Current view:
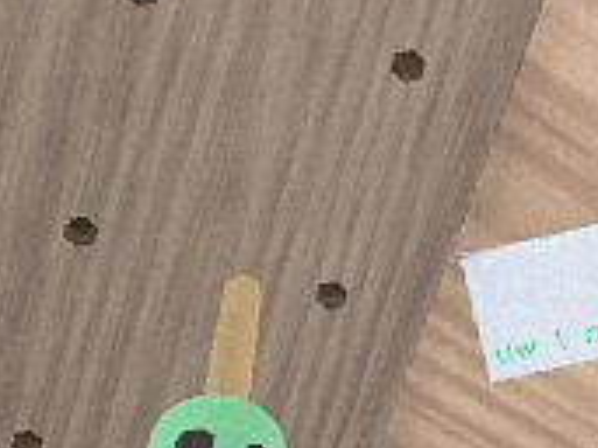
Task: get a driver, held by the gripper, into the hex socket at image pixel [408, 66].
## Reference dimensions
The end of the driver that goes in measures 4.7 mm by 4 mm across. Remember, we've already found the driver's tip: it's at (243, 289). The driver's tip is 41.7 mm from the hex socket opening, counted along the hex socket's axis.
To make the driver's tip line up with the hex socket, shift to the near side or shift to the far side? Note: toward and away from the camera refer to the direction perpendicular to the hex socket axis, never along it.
Near side
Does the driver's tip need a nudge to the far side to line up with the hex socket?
No
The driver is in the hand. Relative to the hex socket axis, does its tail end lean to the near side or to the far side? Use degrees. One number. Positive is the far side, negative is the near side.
-1
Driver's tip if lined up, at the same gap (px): (420, 189)
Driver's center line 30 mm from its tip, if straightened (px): (223, 432)
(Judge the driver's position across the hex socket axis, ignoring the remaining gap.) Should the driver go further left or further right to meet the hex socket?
right
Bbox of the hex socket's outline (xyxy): [390, 49, 426, 82]
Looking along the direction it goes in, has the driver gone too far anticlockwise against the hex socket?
Yes
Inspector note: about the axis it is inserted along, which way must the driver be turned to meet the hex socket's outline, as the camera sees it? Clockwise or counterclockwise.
clockwise
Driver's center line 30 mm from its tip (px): (221, 429)
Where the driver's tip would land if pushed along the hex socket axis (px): (262, 151)
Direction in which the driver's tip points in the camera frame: [-0.06, -0.41, 0.91]
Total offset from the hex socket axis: 25 mm
